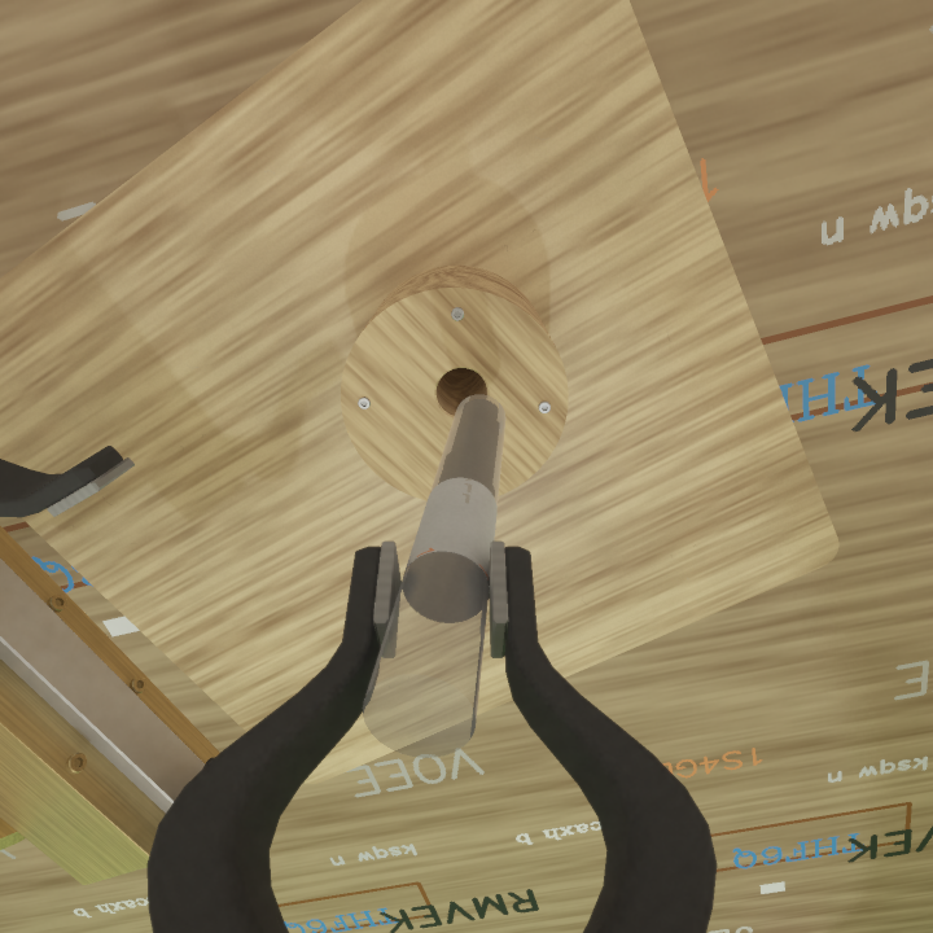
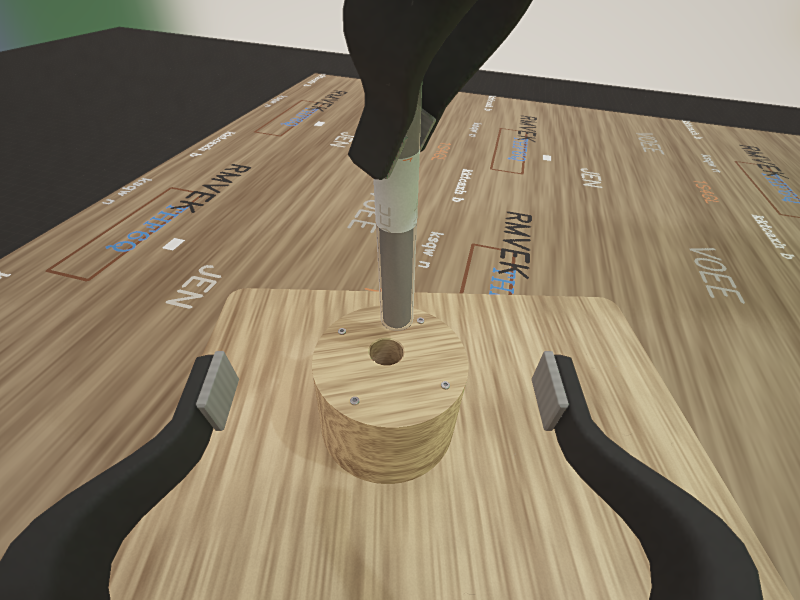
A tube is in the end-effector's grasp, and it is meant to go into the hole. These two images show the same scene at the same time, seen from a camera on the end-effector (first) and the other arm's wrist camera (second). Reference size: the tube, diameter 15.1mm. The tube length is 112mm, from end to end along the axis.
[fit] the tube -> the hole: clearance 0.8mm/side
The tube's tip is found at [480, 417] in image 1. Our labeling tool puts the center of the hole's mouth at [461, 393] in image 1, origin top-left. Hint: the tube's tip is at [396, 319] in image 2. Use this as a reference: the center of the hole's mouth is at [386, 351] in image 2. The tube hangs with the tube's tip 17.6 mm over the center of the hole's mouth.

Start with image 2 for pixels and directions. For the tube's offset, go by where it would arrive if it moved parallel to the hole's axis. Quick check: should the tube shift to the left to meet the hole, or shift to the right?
It should shift to the left.
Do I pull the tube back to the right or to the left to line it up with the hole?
left
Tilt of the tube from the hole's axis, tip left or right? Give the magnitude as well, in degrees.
3° right
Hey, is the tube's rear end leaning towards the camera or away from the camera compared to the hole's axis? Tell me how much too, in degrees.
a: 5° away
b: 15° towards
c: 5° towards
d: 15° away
c
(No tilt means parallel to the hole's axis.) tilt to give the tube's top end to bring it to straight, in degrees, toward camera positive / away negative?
-5°
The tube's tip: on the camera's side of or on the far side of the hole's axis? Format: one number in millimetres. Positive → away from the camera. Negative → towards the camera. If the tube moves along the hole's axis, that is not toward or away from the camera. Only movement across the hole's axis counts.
+4
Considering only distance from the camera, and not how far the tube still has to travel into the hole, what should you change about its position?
Move it closer to the camera
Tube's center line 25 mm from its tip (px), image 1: [473, 451]
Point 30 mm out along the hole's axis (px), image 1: [461, 427]
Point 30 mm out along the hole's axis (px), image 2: [388, 306]
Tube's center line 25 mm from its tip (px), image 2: [396, 281]
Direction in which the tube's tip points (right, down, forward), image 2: [0.00, 0.69, 0.73]
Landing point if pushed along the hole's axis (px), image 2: [395, 345]
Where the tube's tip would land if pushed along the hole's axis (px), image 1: [479, 398]
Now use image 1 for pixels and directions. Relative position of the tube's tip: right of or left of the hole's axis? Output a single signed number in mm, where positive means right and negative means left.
+6
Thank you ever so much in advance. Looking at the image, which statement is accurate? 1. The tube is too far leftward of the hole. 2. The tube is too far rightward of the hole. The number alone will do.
2
